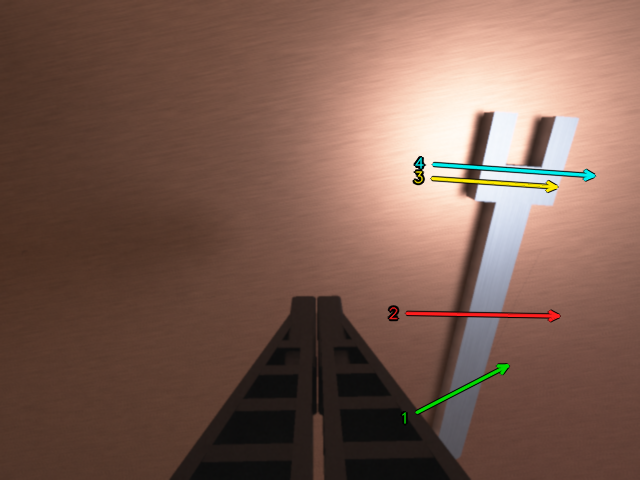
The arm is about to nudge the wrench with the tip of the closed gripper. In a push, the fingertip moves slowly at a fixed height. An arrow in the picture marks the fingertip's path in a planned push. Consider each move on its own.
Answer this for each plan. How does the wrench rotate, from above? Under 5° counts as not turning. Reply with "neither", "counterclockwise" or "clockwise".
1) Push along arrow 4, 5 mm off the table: clockwise
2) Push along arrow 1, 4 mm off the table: counterclockwise
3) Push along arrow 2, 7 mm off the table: counterclockwise
